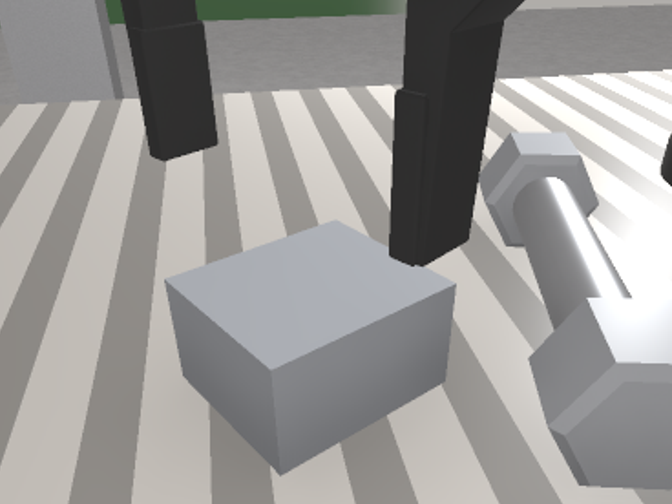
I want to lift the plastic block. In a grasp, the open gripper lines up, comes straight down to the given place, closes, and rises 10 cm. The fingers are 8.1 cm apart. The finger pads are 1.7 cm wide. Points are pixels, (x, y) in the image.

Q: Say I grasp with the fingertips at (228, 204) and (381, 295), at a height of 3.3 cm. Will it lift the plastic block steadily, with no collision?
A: No
